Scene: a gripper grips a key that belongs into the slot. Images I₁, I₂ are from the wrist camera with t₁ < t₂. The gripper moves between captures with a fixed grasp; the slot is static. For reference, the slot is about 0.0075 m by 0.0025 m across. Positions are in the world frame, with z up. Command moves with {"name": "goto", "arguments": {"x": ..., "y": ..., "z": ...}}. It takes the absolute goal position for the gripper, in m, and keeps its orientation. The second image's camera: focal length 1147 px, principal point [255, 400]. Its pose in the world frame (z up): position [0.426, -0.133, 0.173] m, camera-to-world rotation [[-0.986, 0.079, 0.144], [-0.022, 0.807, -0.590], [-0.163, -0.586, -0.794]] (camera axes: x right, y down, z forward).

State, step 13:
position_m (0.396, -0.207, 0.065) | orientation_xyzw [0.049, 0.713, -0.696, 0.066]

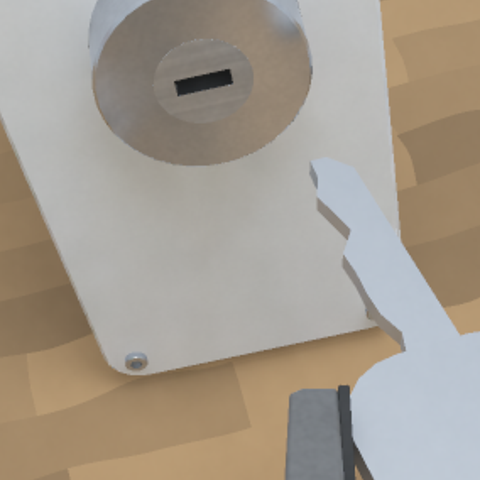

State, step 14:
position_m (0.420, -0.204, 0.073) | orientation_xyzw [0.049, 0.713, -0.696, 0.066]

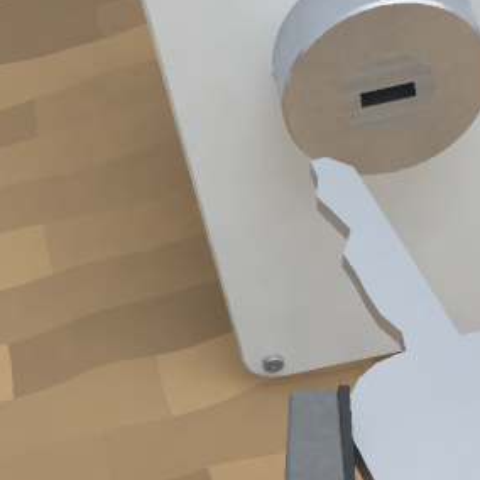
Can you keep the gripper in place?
{"name": "goto", "arguments": {"x": 0.420, "y": -0.204, "z": 0.073}}

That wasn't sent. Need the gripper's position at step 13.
(0.396, -0.207, 0.065)

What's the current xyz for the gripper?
(0.420, -0.204, 0.073)
